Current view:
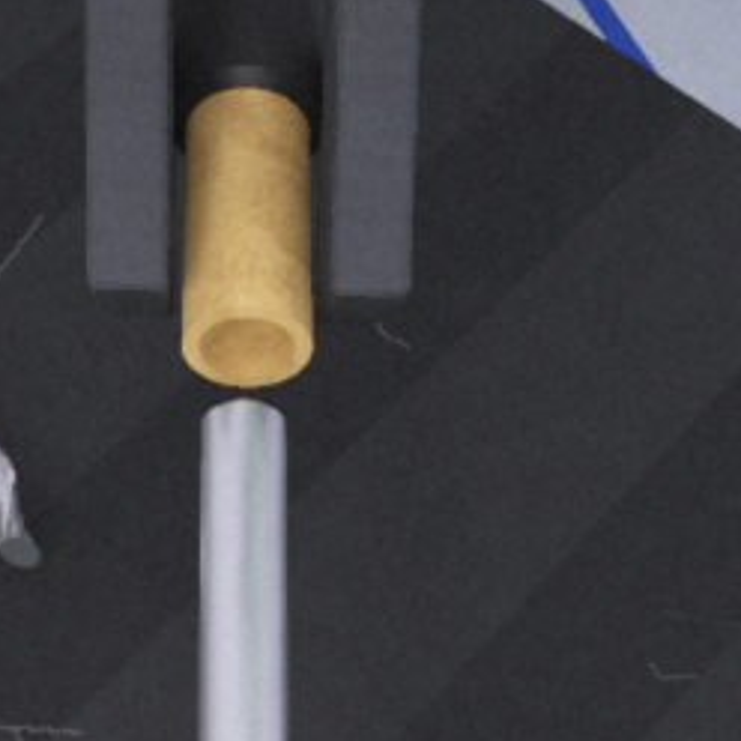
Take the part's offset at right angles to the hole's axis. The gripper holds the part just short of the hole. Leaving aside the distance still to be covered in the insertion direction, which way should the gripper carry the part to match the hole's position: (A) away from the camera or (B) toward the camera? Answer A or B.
B
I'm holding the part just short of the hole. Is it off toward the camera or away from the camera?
It's off away from the camera.
